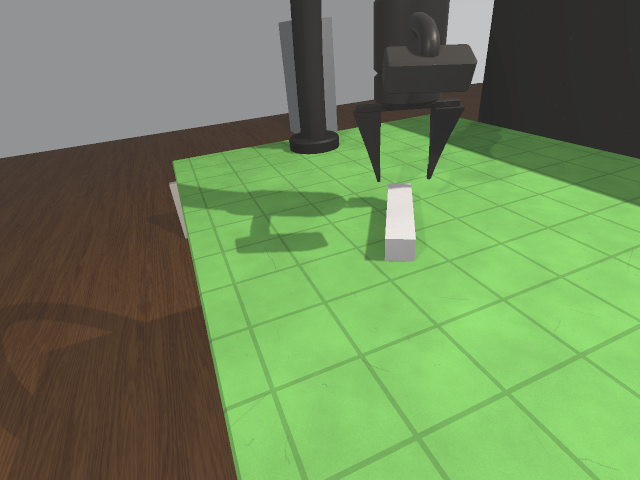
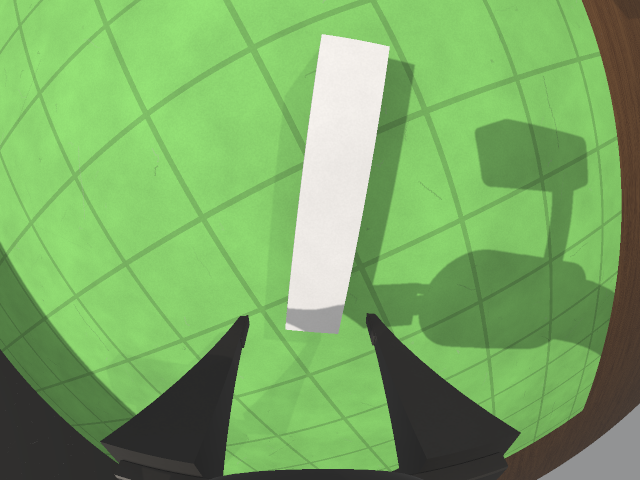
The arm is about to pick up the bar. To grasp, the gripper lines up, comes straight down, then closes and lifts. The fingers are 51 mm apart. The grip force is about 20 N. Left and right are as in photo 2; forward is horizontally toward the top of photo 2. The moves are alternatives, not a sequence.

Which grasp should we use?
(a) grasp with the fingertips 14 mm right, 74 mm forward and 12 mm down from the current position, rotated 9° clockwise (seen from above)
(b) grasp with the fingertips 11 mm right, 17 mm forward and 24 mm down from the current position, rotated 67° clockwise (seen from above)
(a)

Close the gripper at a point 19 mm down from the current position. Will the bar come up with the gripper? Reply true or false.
true

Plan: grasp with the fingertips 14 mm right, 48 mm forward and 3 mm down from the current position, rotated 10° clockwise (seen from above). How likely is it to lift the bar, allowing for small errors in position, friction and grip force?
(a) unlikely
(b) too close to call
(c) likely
a
